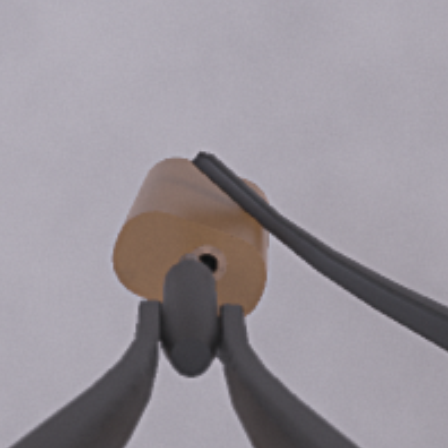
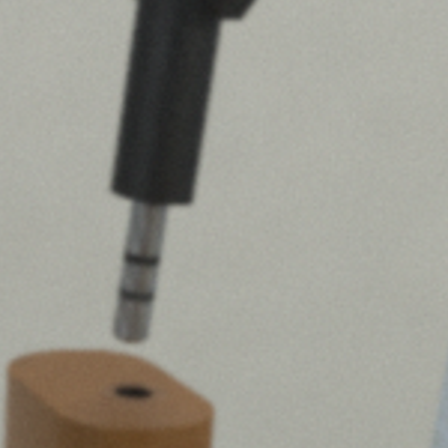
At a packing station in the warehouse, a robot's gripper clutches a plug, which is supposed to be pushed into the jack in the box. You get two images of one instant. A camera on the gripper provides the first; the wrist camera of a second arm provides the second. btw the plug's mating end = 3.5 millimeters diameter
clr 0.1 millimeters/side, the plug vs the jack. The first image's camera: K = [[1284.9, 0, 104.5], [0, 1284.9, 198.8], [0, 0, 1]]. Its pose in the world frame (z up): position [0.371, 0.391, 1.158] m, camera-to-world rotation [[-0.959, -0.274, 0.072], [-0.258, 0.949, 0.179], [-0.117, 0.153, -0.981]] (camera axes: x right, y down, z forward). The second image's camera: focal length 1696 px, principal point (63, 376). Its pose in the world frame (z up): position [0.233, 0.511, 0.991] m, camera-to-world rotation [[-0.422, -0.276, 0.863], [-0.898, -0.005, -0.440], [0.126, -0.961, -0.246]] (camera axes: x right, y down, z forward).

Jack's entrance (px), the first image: (207, 264)
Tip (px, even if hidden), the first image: (189, 262)
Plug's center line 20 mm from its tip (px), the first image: (189, 296)
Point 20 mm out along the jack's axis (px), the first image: (199, 303)
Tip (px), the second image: (129, 339)
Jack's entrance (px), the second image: (133, 392)
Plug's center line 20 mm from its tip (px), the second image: (161, 131)
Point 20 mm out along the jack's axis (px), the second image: (146, 181)
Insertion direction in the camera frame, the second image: [-0.05, 0.96, 0.29]
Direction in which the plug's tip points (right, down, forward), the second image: [-0.13, 0.94, 0.31]
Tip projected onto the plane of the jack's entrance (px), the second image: (126, 383)
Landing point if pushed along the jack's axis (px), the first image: (191, 255)

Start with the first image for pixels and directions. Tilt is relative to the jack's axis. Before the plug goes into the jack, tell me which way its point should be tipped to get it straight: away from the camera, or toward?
Toward

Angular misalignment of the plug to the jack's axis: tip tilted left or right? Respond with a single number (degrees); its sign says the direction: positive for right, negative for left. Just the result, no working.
-4
